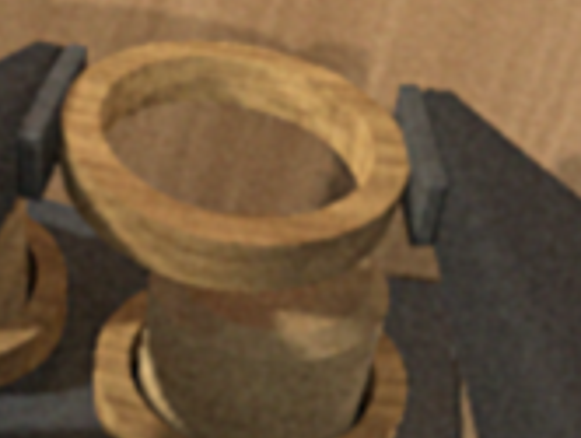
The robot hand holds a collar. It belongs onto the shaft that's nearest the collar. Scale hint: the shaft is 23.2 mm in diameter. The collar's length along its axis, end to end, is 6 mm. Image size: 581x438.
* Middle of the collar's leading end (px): [228, 175]
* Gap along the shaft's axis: 7 mm
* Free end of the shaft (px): [273, 265]
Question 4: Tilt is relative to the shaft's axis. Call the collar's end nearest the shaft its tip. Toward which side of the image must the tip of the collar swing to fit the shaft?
Right
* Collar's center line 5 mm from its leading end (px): [236, 136]
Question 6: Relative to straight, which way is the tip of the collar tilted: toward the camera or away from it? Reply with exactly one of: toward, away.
away
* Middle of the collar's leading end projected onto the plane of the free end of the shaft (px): [220, 230]
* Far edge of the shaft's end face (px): [279, 211]
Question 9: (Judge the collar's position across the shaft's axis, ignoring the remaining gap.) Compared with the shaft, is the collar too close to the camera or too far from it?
Too far
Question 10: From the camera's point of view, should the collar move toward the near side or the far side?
Toward the near side.
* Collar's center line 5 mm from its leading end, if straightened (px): [234, 134]
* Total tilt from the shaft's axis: 5 degrees
